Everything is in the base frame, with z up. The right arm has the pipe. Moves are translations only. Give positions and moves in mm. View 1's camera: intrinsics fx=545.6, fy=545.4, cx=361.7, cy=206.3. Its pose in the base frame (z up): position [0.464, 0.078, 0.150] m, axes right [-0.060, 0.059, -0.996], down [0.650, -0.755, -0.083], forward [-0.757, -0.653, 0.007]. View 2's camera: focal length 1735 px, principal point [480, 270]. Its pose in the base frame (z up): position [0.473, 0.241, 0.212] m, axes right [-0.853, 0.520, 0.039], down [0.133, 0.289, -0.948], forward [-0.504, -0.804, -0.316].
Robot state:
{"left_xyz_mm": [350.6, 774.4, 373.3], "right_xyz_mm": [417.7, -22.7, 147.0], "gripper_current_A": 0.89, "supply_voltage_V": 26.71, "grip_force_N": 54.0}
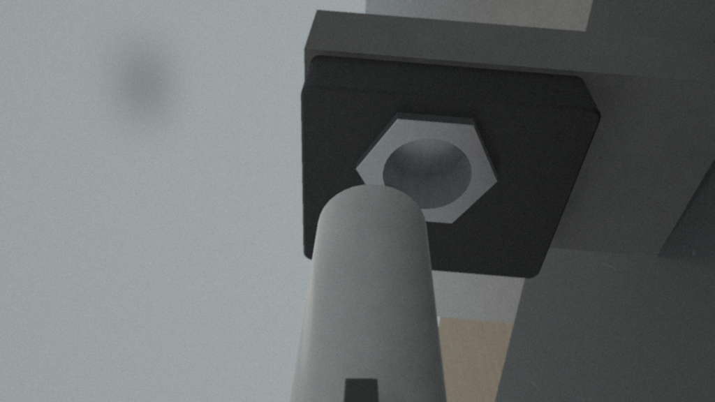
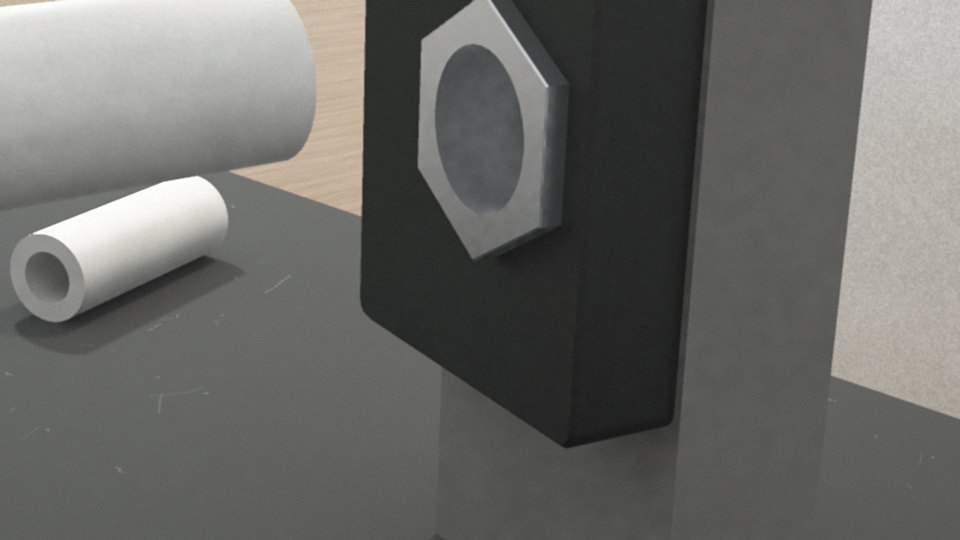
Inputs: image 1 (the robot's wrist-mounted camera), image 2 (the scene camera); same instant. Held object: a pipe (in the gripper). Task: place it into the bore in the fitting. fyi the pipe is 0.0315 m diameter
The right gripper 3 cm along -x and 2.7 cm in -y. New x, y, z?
[387.7, -49.7, 147.0]
